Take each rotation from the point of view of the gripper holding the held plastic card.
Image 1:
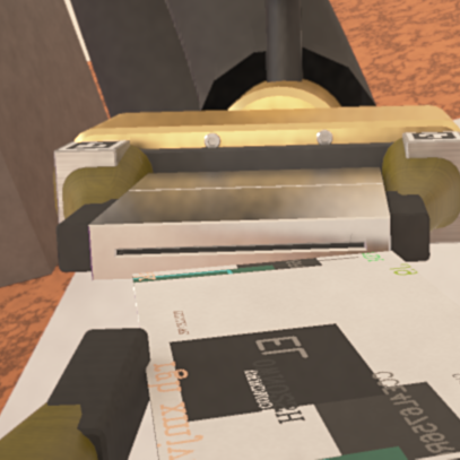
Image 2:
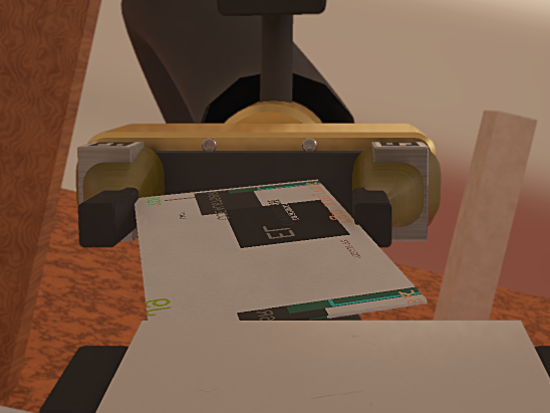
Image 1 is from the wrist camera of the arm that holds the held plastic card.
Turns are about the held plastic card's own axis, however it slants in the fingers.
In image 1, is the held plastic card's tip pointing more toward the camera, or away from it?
away

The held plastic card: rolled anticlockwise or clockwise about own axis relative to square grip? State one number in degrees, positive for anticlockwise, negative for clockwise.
-1
